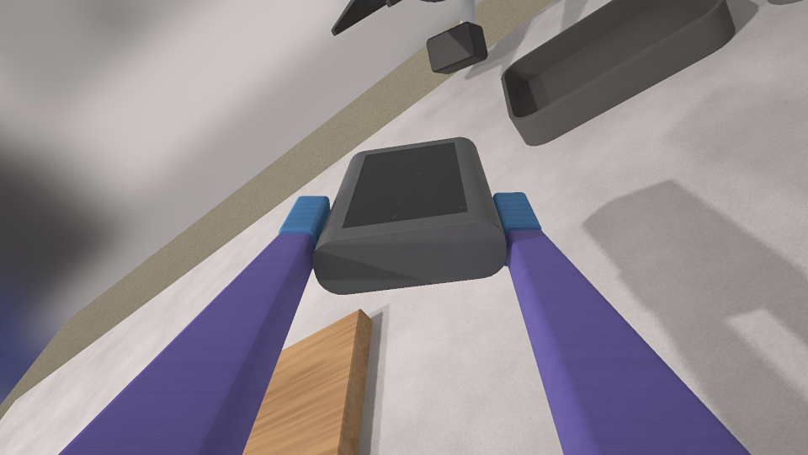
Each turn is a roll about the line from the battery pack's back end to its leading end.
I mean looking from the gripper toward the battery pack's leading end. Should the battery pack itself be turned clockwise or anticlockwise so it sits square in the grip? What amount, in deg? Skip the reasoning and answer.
Clockwise, 7.3 degrees
